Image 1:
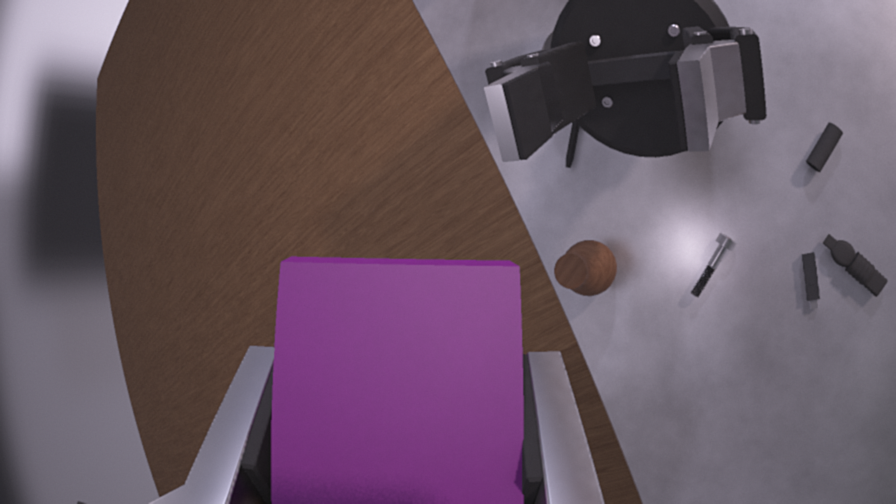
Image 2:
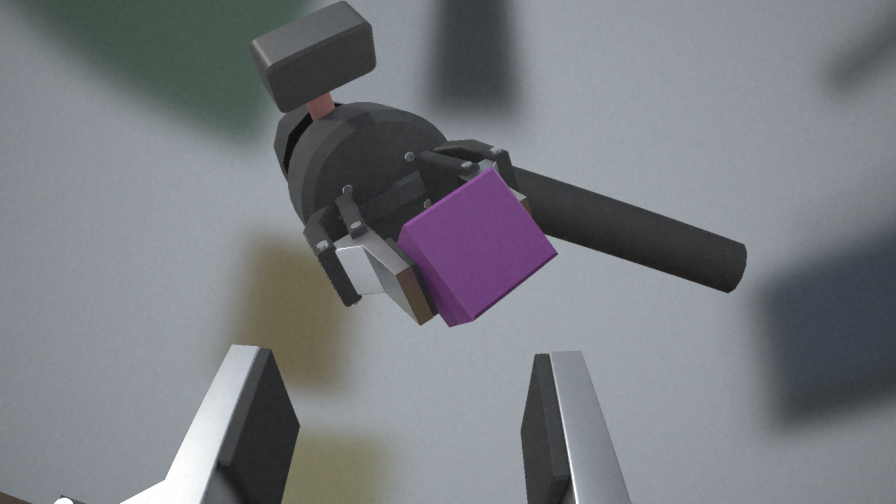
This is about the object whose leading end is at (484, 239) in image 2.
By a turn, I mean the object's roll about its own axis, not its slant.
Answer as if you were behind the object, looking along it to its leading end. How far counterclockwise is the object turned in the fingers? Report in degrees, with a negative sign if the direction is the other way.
-4.5
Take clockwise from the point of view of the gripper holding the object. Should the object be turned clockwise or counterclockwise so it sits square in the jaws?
Counterclockwise
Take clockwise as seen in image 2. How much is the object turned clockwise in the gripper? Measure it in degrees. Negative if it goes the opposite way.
-4.5
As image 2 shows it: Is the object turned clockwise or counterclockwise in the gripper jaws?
Counterclockwise
